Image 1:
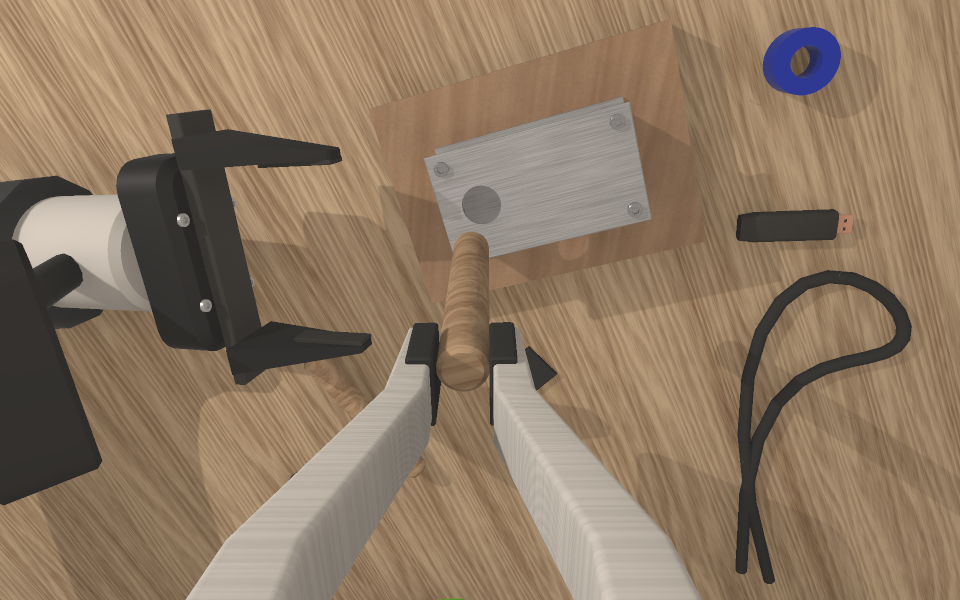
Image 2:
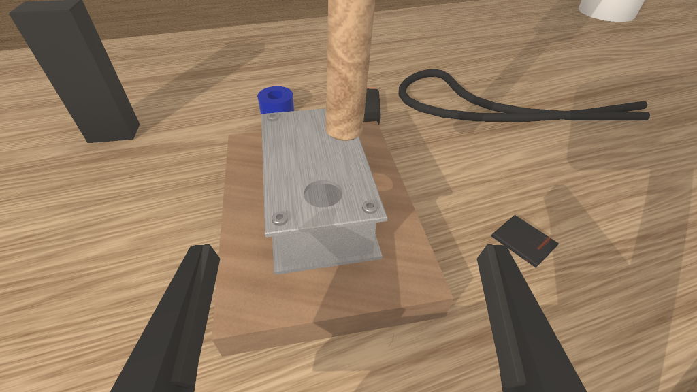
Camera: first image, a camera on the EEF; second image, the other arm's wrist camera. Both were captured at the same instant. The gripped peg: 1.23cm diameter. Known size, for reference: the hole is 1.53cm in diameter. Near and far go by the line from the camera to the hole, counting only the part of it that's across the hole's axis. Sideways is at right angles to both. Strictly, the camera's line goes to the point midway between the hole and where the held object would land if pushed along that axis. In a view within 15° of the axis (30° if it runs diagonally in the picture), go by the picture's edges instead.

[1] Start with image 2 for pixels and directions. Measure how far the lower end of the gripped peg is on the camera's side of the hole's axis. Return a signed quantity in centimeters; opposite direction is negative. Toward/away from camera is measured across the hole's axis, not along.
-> 0.16
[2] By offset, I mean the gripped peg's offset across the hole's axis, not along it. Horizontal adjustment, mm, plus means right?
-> -7.9 mm
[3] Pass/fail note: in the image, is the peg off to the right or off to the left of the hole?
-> Off to the right
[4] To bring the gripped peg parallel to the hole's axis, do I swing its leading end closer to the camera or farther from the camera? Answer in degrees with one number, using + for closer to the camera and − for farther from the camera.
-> -5
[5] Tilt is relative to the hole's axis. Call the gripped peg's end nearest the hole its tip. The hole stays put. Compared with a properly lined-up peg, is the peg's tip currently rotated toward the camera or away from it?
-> The tip is rotated 5° toward the camera.
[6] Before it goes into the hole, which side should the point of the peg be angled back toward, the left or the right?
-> It should be angled back toward the right.
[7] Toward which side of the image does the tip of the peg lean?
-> Left
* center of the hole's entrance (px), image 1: (481, 205)
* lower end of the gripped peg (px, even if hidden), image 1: (471, 247)
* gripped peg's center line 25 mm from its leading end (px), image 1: (469, 273)
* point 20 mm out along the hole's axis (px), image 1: (475, 218)
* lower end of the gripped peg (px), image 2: (343, 133)
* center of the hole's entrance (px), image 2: (323, 193)
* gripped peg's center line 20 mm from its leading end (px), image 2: (347, 73)
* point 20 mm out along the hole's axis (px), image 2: (321, 152)
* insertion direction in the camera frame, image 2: [-0.02, 0.71, 0.71]
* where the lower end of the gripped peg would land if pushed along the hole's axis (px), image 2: (343, 195)
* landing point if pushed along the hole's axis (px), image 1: (480, 225)
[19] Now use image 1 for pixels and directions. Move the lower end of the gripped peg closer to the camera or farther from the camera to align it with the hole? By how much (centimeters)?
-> 0.76 cm closer
